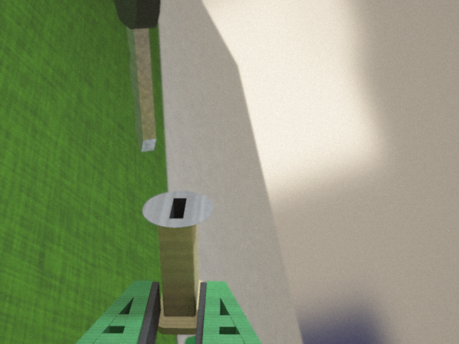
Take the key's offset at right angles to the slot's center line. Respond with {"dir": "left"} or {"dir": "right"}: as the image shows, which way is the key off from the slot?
{"dir": "left"}
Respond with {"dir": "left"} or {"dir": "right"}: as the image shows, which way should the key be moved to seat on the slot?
{"dir": "right"}
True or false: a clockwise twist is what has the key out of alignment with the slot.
False
